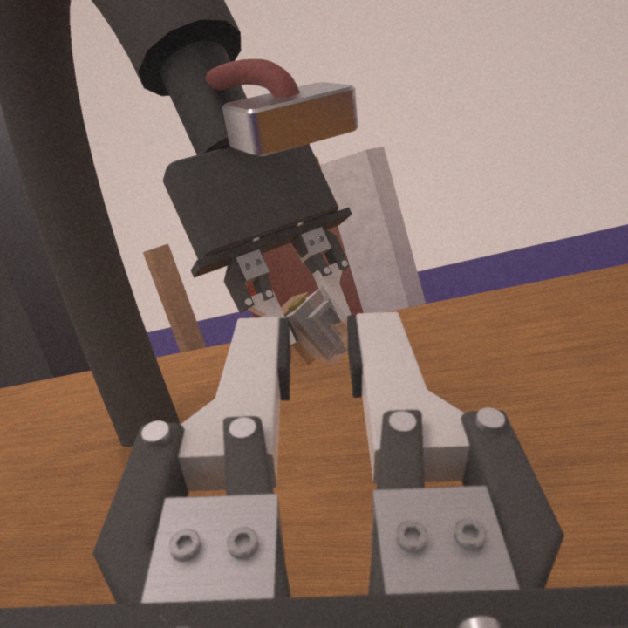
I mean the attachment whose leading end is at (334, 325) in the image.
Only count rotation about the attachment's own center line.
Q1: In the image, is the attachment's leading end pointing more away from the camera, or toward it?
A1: Toward

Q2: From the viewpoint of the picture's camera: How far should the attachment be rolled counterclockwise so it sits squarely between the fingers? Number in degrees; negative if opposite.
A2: -19
